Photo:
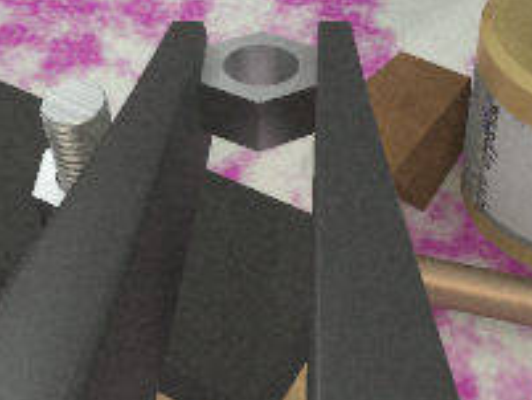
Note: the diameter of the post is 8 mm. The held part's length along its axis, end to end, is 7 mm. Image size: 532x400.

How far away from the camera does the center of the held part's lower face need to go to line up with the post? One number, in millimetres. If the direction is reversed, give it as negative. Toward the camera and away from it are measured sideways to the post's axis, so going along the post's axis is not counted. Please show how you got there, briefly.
Bottom at (260, 114), post at (73, 101)
Gap along the axis ≈ 1.2 mm
Pushed straight on, it lands at (261, 122)
Its miss has a component of 51.3 px towards the camera
Scale that way ≈ 5.89 px/mm
Offset = 51.3 / 5.89 = 8.7 mm
=> 8.7
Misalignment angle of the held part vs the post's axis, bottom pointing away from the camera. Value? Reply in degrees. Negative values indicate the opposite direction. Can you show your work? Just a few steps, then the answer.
If it were straight, the held part would be seen about 46° from end-on
It's seen about 54° from end-on
Its top leans 54 - 46 = 8° away from the camera, so its bottom points towards the camera
=> -8
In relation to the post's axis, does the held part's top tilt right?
yes
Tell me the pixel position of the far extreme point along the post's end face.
(72, 80)
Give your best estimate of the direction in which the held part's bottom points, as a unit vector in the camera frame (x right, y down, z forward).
[-0.04, 0.87, 0.50]
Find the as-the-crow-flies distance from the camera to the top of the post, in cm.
11.7 cm
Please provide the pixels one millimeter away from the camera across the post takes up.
5.7
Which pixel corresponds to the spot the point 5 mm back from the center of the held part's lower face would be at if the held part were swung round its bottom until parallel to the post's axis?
(258, 82)
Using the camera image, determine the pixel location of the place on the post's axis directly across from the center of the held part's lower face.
(71, 93)
